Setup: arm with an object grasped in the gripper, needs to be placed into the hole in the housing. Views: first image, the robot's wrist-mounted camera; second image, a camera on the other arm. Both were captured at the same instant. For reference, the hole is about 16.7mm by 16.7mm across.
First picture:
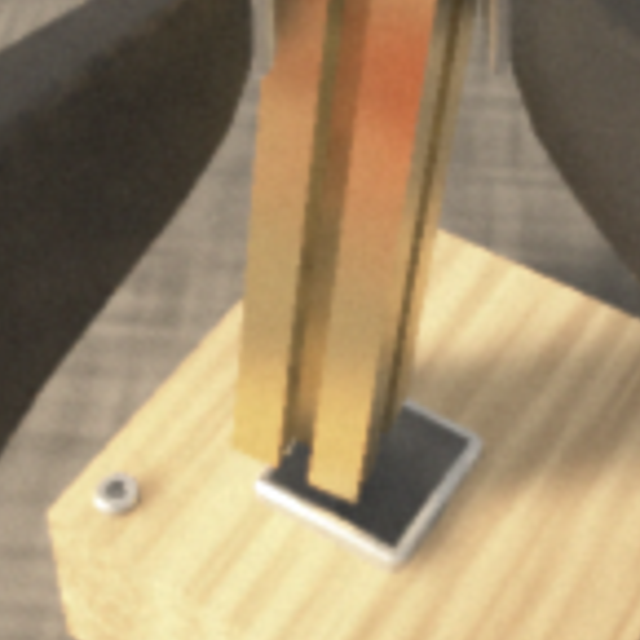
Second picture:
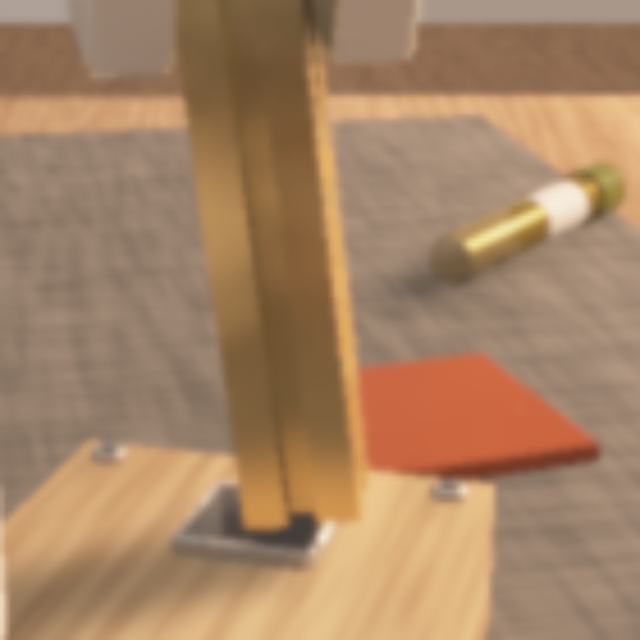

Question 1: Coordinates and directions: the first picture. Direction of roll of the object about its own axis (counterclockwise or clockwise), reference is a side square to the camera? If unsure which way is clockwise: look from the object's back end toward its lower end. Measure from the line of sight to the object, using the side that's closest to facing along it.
clockwise
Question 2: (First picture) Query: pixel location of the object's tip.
(320, 422)
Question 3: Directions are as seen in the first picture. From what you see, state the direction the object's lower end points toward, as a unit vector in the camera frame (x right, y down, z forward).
[-0.10, 0.78, 0.61]
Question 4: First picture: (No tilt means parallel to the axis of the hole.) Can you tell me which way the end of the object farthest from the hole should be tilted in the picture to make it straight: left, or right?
Left
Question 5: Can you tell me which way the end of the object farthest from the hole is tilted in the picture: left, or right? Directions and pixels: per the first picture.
Right
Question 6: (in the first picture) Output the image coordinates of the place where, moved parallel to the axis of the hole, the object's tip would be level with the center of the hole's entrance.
(321, 436)
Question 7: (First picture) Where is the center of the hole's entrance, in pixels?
(370, 459)
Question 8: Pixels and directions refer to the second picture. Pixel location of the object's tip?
(308, 501)
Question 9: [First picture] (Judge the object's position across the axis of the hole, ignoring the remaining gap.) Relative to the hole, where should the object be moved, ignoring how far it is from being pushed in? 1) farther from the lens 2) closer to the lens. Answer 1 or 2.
2
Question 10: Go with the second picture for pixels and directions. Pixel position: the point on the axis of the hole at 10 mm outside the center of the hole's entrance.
(260, 445)
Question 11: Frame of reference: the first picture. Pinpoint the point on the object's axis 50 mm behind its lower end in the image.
(362, 111)
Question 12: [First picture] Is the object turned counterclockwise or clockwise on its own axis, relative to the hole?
counterclockwise
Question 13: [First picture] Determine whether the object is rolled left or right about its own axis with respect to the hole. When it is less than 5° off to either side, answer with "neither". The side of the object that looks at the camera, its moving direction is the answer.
right
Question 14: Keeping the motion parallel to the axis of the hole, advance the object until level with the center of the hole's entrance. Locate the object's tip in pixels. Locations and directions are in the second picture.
(308, 518)
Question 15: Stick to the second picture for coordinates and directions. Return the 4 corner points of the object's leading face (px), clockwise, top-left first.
(260, 483), (368, 476), (360, 521), (245, 528)
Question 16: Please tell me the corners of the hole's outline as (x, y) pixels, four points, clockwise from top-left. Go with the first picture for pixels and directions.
(348, 376), (472, 439), (394, 549), (266, 478)
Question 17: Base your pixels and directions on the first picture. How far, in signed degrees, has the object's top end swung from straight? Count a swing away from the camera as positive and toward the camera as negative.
-4°
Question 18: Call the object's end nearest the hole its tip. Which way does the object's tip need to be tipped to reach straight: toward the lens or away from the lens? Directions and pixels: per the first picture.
Toward the lens, by 4°.
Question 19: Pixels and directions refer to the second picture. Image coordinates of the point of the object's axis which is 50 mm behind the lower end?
(260, 124)
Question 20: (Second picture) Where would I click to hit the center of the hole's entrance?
(262, 514)
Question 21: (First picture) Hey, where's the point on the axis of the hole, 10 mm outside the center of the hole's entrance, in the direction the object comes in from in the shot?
(370, 400)
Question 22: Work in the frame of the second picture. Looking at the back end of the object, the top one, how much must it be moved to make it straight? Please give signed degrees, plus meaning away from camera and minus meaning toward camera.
-2°
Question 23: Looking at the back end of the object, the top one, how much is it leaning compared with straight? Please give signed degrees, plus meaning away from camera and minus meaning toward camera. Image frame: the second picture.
+2°
